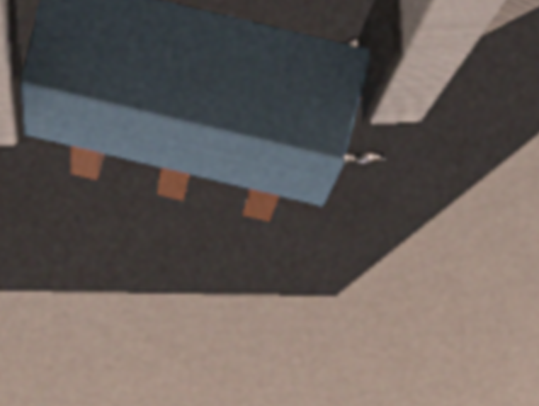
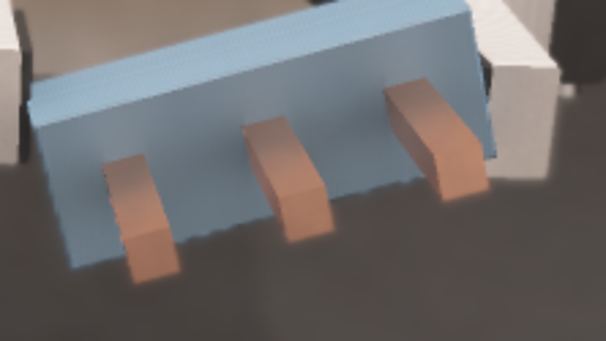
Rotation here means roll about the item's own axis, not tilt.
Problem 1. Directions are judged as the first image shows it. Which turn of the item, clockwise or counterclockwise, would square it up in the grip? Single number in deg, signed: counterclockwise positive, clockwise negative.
17
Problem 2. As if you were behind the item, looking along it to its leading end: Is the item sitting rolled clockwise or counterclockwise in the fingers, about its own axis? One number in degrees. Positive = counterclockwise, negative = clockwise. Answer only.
-17
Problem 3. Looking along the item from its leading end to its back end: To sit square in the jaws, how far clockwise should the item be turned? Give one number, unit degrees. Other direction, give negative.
17
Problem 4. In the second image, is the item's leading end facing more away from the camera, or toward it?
toward
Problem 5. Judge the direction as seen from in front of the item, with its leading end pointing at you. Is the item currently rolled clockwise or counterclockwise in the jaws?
counterclockwise
